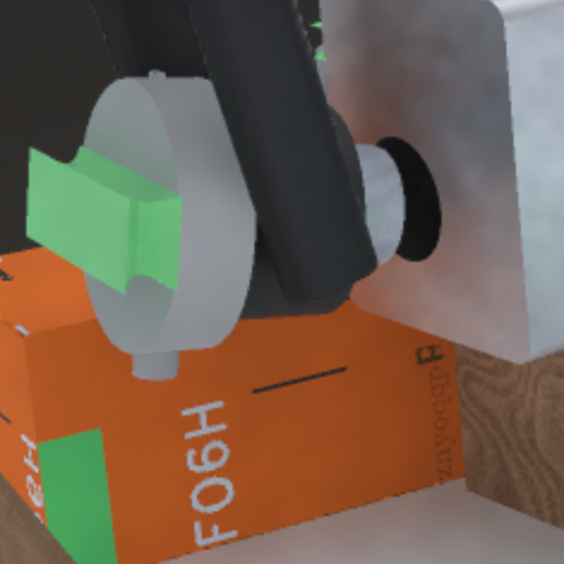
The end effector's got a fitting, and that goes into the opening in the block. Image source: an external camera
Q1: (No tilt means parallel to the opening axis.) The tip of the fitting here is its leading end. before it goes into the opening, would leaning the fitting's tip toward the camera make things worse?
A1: yes

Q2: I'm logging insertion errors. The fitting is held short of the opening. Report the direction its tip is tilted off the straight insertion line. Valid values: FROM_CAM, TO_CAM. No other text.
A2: TO_CAM

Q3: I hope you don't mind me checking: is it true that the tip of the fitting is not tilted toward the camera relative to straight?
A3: No

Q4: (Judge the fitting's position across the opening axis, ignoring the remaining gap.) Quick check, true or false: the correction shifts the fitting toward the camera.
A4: False

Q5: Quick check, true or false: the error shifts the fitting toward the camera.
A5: True

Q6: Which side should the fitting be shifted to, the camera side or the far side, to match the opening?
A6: The far side, 3.6 mm.

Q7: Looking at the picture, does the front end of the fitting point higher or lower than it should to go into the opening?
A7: lower

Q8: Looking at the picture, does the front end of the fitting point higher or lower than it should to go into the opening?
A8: lower
